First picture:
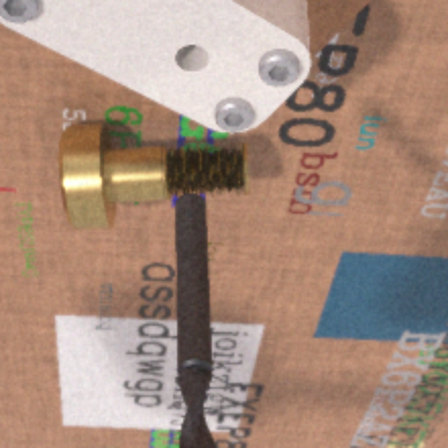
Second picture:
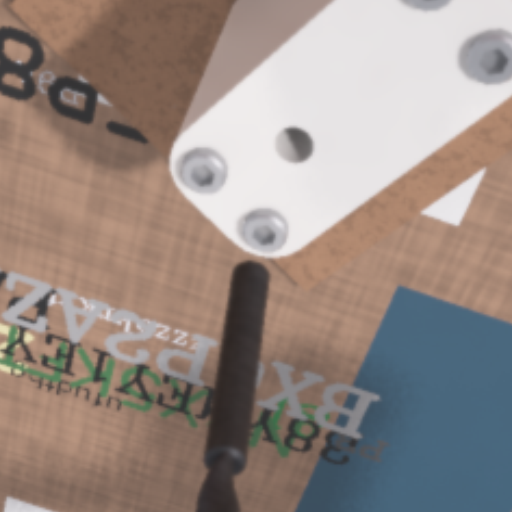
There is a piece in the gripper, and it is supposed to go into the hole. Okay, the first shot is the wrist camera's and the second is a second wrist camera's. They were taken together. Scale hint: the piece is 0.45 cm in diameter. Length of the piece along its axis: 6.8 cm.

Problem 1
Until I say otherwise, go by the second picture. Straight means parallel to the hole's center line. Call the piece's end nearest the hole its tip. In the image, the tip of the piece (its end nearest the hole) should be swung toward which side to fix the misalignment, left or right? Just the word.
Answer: right
